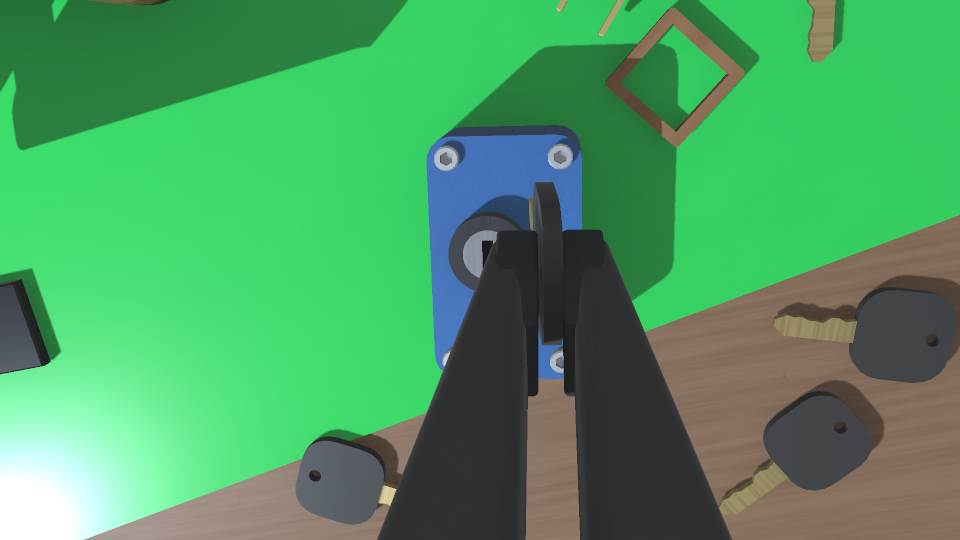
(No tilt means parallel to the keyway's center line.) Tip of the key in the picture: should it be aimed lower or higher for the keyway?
lower
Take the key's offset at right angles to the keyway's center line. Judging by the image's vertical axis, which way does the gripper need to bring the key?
Down
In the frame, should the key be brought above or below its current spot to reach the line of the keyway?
Below
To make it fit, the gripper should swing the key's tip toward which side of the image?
Right
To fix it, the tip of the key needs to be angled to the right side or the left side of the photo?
It needs to be angled to the right side.
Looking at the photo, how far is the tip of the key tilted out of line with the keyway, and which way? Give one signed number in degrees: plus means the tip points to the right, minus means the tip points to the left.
-6.1°
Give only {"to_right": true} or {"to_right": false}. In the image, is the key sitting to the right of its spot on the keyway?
{"to_right": true}
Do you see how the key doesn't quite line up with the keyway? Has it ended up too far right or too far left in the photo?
It's ended up too far right.
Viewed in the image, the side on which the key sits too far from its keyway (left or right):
Right
